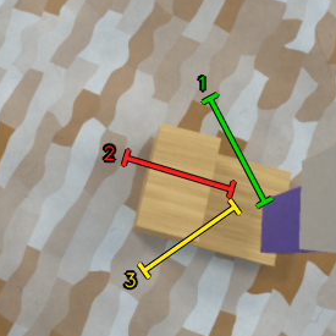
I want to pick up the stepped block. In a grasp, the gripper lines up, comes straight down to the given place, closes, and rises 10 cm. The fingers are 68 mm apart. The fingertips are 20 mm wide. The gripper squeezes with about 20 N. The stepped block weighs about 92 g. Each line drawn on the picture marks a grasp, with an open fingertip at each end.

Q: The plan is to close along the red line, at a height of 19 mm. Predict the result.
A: It's held firmly, and lifts cleanly.
